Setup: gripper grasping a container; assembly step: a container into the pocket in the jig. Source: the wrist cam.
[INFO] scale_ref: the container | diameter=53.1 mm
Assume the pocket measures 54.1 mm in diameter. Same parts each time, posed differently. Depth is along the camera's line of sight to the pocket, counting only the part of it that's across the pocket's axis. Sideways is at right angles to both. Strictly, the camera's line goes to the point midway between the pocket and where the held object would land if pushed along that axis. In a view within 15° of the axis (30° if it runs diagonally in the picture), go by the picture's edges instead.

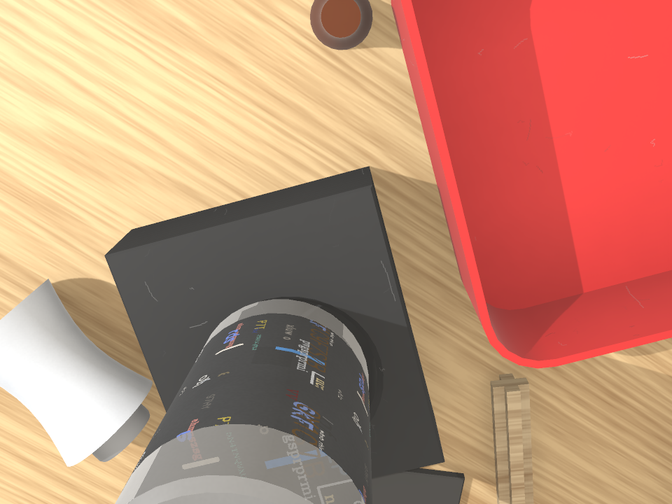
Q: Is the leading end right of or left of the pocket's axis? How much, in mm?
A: left, 3 mm
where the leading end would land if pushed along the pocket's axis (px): x=284, y=372
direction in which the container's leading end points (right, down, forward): [0.03, -0.25, 0.97]

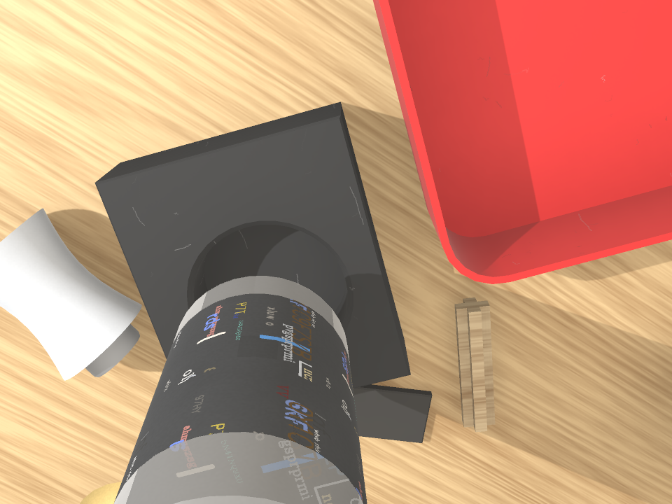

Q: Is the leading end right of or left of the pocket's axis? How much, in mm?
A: right, 1 mm
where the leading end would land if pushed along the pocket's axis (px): x=270, y=310
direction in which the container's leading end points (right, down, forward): [-0.04, -0.35, 0.93]

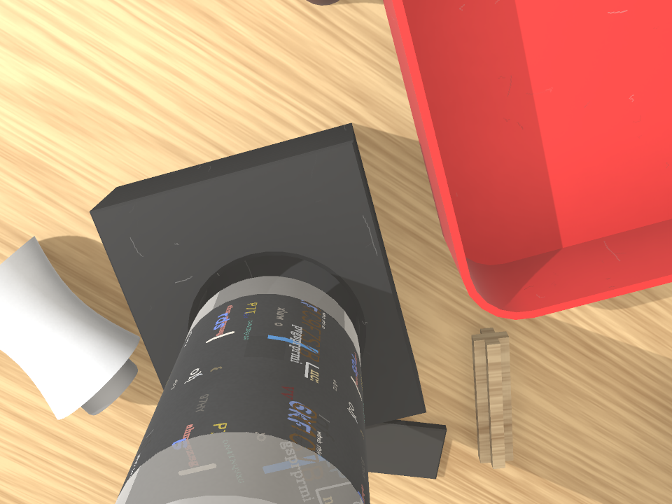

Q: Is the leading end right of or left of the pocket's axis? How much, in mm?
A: 0 mm
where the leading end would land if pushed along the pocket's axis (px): x=277, y=334
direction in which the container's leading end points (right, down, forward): [0.00, -0.35, 0.94]

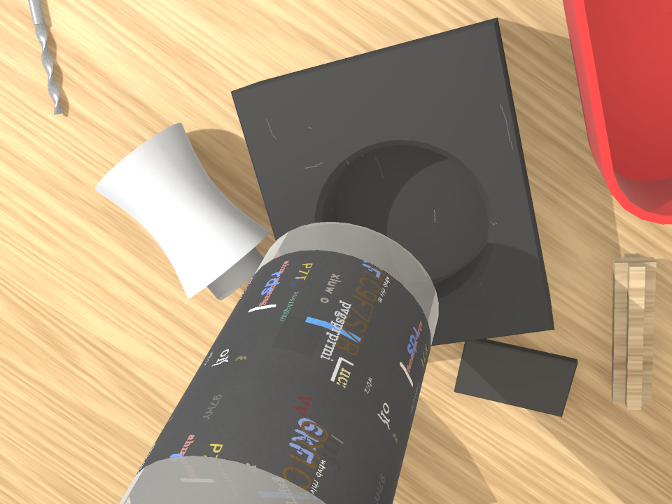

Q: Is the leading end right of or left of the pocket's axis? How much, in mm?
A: left, 6 mm
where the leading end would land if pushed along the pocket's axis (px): x=367, y=258
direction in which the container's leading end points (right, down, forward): [0.27, -0.59, 0.76]

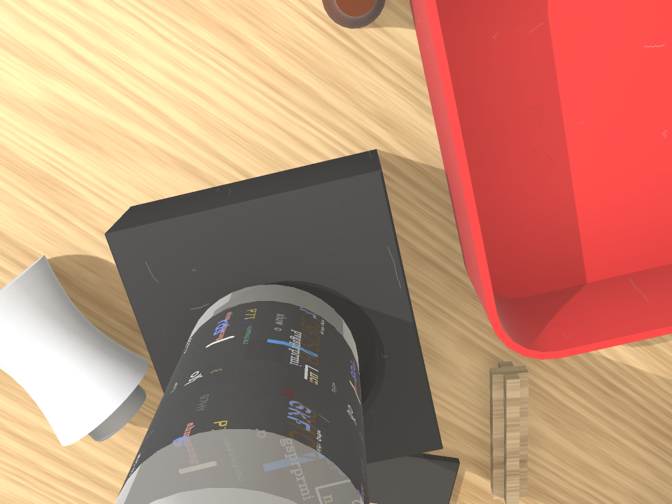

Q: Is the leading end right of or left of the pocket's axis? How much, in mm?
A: left, 7 mm
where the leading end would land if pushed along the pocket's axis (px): x=273, y=358
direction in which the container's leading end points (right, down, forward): [-0.01, -0.31, 0.95]
